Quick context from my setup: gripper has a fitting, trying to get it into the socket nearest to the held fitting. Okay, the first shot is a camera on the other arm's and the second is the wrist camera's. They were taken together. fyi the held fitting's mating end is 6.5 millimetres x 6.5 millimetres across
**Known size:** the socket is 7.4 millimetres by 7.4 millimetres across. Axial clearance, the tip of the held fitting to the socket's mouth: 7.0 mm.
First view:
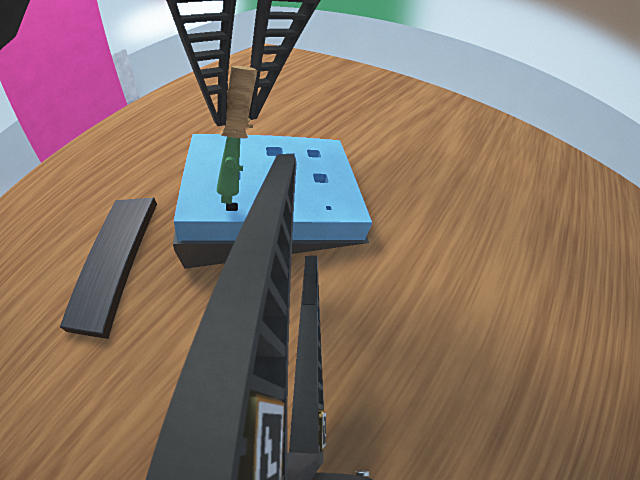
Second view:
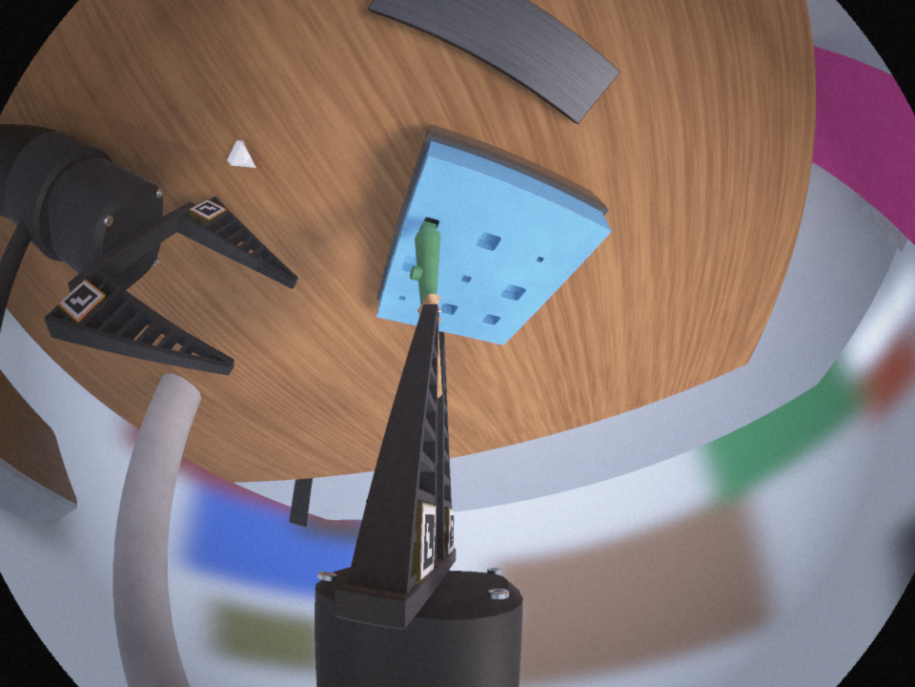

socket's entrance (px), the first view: (231, 206)
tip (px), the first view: (226, 200)
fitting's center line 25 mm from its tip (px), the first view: (230, 162)
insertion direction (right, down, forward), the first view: [-0.21, 0.65, 0.73]
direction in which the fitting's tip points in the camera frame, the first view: [-0.26, 0.73, 0.63]
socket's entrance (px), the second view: (430, 224)
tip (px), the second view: (427, 227)
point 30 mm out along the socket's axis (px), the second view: (425, 268)
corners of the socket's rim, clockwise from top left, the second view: (425, 216), (440, 220), (435, 231), (421, 227)
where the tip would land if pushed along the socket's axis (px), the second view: (428, 218)
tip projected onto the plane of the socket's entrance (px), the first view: (226, 208)

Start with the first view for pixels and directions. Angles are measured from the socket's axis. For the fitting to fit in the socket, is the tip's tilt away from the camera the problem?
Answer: No

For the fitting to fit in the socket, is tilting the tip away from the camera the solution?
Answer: Yes

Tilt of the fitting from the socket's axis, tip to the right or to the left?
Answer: left

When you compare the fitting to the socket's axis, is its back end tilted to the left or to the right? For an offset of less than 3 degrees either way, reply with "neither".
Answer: right

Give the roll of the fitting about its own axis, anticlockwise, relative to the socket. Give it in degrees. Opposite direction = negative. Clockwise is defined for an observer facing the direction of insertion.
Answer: -4

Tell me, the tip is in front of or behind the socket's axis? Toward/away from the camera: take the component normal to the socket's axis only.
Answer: in front

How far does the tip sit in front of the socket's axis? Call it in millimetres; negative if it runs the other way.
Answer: +1.8

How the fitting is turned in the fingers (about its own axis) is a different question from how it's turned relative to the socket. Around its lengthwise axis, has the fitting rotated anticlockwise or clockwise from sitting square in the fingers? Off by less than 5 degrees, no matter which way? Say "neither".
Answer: clockwise

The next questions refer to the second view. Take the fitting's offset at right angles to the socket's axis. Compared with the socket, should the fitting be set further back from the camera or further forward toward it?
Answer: Further back

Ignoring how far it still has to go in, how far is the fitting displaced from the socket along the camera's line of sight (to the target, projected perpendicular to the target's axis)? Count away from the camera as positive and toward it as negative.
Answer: -3.4 mm

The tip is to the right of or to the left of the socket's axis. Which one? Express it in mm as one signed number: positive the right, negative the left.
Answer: -1.3

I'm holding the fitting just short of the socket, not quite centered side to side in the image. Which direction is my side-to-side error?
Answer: Leftward.
